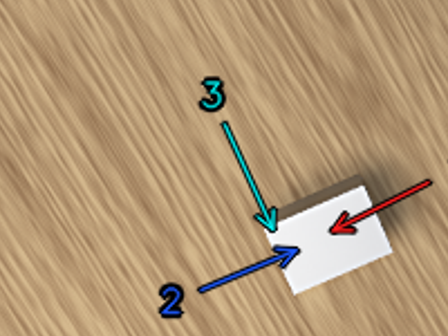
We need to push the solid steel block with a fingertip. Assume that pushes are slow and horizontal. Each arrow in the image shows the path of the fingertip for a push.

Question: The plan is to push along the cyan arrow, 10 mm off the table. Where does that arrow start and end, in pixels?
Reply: From (224, 123) to (272, 229)

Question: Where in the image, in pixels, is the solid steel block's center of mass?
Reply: (327, 232)

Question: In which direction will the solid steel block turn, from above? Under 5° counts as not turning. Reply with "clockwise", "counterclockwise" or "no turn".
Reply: counterclockwise
